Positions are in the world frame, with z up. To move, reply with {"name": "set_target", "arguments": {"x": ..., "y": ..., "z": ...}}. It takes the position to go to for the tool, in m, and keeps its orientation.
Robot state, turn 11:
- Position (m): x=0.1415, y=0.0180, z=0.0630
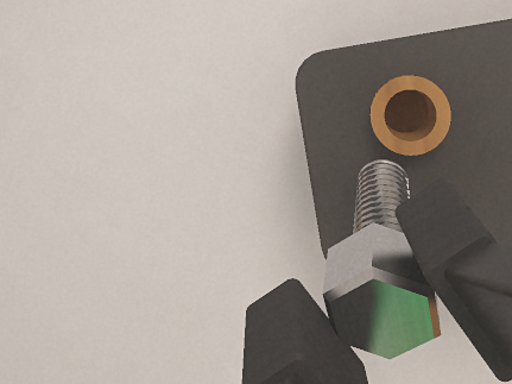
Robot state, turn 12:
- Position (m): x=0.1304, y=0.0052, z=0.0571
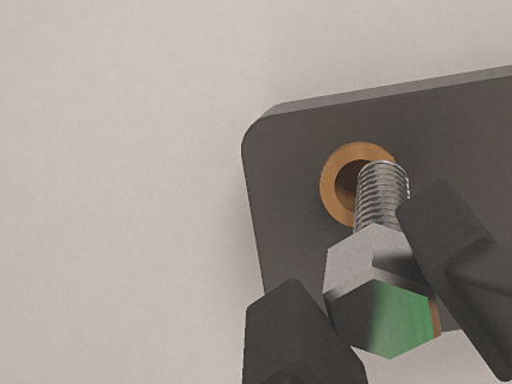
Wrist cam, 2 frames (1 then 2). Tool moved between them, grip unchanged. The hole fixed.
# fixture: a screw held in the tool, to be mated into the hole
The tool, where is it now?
x=0.1304, y=0.0052, z=0.0571
